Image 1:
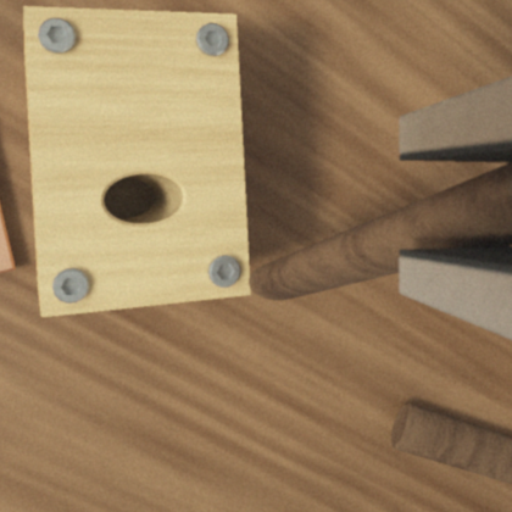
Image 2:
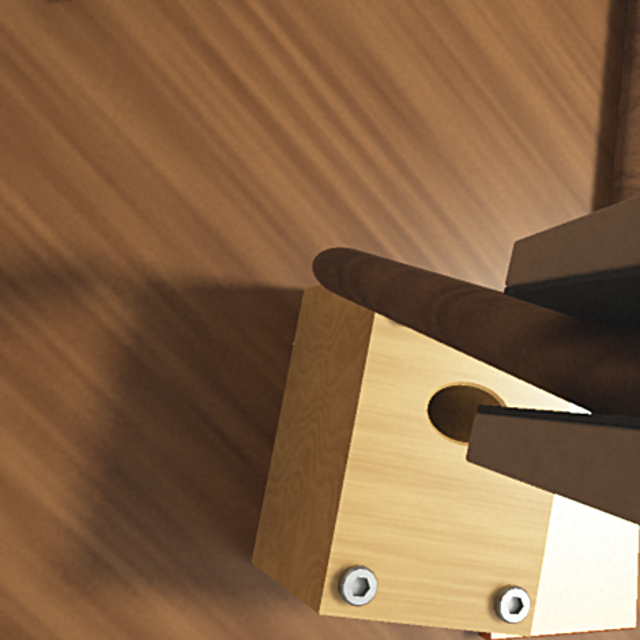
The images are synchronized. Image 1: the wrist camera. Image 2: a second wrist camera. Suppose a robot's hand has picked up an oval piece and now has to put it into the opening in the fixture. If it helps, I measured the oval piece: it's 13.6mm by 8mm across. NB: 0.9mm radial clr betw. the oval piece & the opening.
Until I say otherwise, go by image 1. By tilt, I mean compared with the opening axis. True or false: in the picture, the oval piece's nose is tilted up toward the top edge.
False
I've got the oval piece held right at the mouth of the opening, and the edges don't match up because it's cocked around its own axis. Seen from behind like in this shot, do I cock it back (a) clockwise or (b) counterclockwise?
b
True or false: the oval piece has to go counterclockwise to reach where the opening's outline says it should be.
True.
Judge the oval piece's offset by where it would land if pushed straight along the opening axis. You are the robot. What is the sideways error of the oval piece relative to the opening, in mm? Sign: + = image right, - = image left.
+27 mm
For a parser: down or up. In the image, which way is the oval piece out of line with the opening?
down
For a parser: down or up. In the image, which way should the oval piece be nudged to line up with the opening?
up
